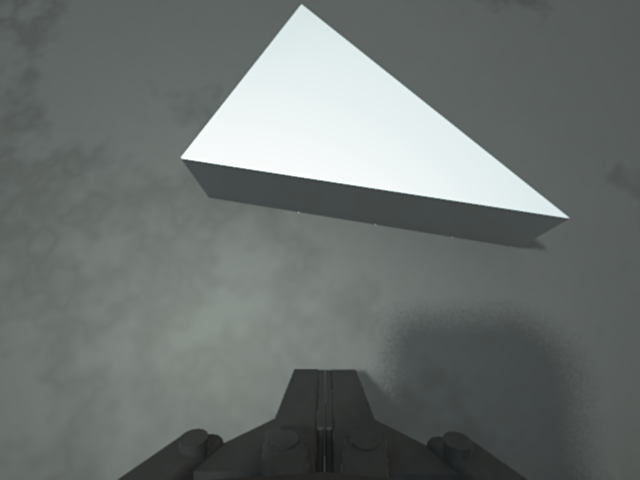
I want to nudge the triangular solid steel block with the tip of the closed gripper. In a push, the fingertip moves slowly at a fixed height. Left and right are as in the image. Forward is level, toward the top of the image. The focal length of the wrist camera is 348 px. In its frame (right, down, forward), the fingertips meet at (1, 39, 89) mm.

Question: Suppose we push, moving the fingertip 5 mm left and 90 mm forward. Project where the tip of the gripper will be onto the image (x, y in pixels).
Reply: (308, 105)

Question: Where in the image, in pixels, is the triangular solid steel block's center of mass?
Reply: (340, 142)

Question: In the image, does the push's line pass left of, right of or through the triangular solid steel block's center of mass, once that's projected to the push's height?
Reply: Left of it

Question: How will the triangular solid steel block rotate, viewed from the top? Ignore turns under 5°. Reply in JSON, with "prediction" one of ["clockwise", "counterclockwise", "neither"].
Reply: {"prediction": "clockwise"}
